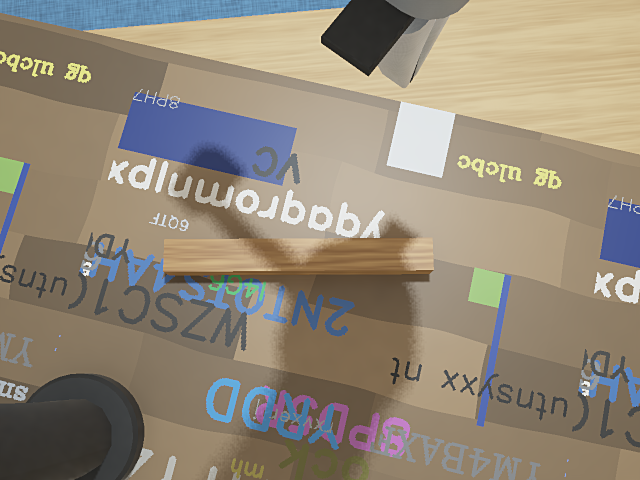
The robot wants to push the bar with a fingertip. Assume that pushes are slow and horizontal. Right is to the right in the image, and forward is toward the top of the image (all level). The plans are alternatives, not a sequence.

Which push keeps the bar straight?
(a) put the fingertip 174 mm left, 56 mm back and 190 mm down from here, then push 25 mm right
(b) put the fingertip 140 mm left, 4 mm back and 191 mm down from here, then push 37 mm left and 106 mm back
(a)

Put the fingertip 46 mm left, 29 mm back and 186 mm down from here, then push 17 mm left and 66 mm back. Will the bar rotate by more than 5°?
Yes

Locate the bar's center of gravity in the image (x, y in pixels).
[298, 256]
